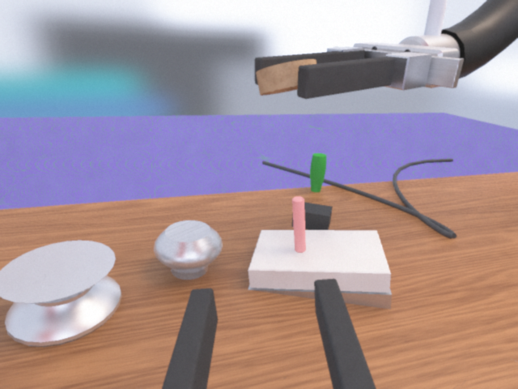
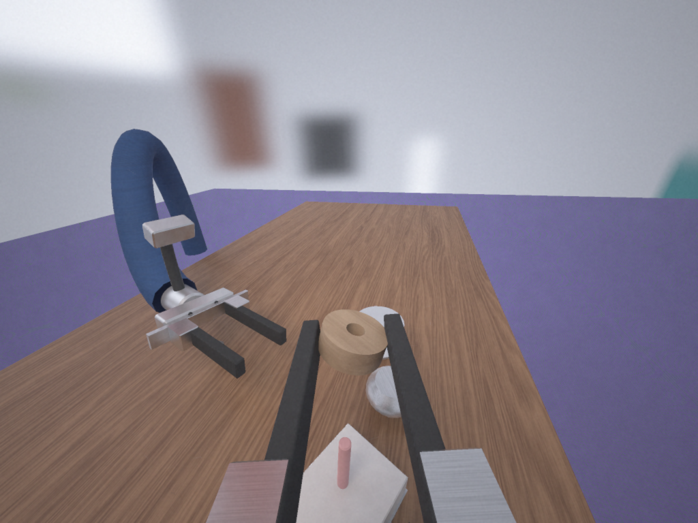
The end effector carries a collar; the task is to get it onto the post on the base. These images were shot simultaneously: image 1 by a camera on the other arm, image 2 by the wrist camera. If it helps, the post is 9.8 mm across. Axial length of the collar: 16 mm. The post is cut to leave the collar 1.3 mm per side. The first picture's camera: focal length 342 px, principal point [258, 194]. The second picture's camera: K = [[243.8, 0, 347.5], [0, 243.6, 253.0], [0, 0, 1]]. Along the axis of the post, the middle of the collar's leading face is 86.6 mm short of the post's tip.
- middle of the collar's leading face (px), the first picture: [289, 89]
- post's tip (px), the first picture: [298, 198]
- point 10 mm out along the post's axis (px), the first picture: [297, 186]
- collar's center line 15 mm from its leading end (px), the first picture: [285, 68]
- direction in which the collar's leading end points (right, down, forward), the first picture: [0.18, 0.96, 0.21]
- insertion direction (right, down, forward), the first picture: [0.08, 0.93, 0.37]
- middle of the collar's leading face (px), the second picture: [350, 348]
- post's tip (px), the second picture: [345, 442]
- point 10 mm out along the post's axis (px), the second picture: [345, 433]
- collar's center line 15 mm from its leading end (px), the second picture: [355, 330]
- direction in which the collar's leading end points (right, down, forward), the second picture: [-0.23, 0.92, 0.33]
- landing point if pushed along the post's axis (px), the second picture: [344, 437]
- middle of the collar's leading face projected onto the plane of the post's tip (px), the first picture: [294, 199]
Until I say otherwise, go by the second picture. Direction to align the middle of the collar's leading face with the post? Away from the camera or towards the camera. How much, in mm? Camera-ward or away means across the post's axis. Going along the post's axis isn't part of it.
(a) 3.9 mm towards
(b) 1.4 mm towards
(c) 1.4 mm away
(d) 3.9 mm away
a
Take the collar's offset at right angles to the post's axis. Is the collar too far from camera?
Yes
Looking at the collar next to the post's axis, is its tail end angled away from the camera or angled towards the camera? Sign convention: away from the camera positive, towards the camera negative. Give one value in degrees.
+0.8
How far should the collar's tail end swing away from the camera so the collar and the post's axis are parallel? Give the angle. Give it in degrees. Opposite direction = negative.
-0.8
